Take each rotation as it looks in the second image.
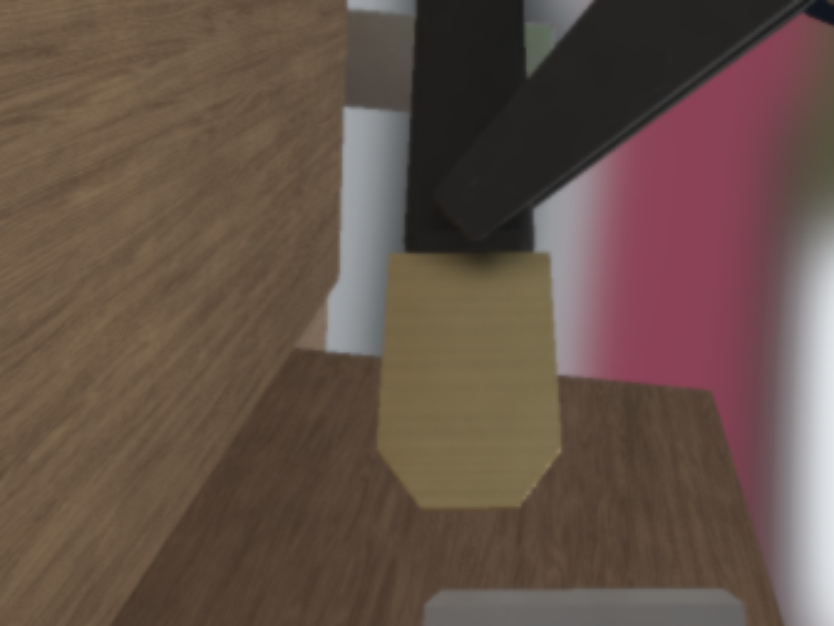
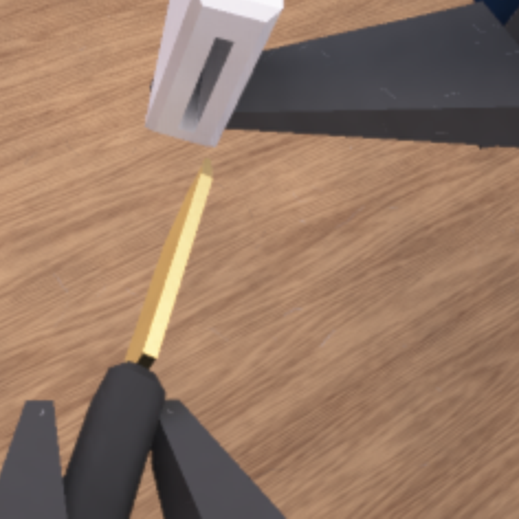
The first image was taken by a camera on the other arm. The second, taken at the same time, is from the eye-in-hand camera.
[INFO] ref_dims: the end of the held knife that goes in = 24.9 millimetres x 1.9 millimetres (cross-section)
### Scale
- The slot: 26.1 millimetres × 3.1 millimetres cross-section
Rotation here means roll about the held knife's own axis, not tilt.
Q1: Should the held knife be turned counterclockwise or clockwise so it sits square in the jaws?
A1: counterclockwise
